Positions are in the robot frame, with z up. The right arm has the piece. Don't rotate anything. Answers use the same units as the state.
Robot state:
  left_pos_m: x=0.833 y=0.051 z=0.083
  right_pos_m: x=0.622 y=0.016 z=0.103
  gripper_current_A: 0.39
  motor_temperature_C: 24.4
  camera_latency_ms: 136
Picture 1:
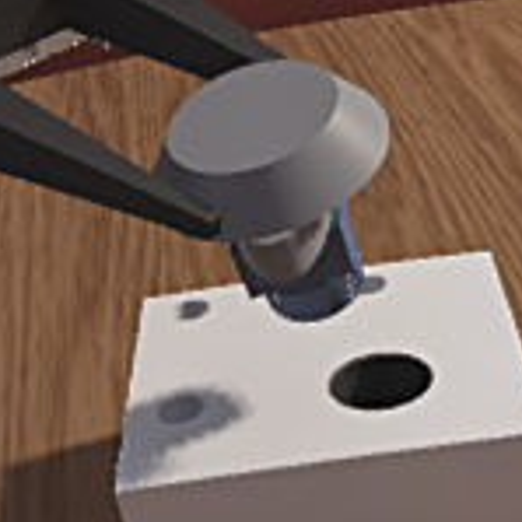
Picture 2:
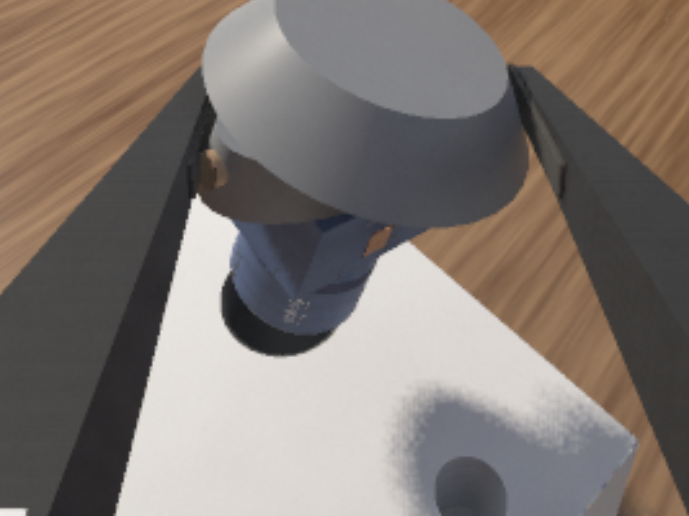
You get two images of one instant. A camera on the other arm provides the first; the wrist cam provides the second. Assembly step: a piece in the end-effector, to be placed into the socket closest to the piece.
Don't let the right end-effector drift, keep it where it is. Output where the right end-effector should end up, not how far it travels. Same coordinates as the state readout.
x=0.622 y=0.016 z=0.103

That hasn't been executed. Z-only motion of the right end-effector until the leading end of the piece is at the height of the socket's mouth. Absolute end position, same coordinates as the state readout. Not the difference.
x=0.622 y=0.016 z=0.079
